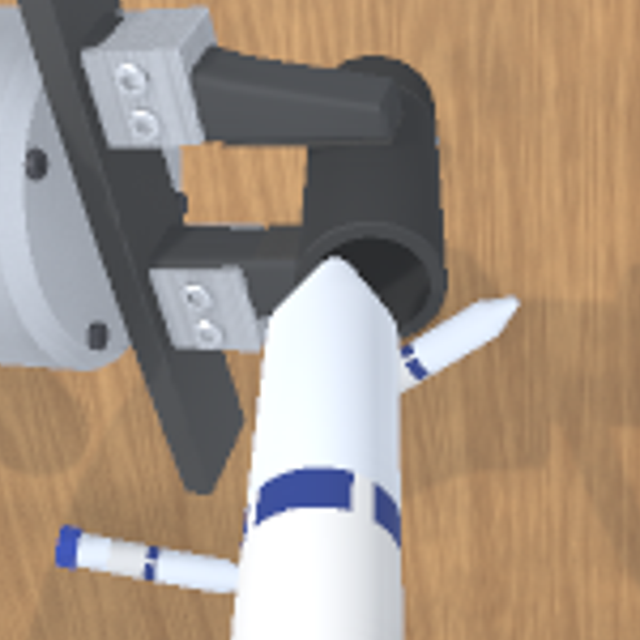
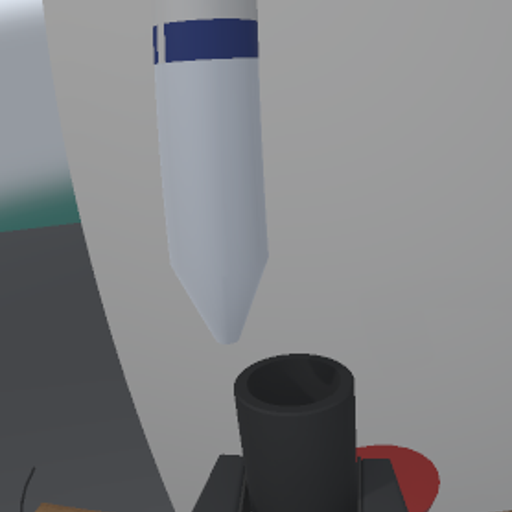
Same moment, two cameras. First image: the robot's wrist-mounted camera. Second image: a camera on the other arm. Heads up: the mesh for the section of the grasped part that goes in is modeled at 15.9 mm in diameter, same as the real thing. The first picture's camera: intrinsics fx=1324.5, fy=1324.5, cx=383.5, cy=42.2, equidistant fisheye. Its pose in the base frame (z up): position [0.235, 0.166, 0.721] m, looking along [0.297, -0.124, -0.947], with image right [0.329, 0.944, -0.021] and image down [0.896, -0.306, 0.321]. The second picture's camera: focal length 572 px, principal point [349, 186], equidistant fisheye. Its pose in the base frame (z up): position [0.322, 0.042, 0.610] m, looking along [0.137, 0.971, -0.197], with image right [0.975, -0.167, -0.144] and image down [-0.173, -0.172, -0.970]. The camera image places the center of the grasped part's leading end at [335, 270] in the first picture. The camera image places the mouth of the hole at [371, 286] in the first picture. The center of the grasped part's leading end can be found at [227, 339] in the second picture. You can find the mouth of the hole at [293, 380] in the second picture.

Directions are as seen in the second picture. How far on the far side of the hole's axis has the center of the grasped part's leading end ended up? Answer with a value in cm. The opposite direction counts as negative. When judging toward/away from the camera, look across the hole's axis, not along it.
-0.08
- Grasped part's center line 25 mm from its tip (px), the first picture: [329, 395]
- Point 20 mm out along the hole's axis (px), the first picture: [369, 378]
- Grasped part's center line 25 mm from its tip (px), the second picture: [213, 193]
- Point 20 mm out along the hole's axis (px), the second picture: [286, 275]
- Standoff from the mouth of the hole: 0.97 cm
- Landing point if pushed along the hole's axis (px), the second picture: [233, 388]
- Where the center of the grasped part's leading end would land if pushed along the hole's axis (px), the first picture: [338, 229]

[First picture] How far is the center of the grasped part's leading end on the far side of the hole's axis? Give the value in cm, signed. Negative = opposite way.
-0.95

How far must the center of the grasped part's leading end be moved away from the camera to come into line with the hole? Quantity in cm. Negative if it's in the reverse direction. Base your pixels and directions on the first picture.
+0.95

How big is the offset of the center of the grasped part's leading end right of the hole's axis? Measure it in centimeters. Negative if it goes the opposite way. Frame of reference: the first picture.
-0.48

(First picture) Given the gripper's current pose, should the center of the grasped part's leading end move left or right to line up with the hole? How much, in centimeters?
Right, 0.48 cm
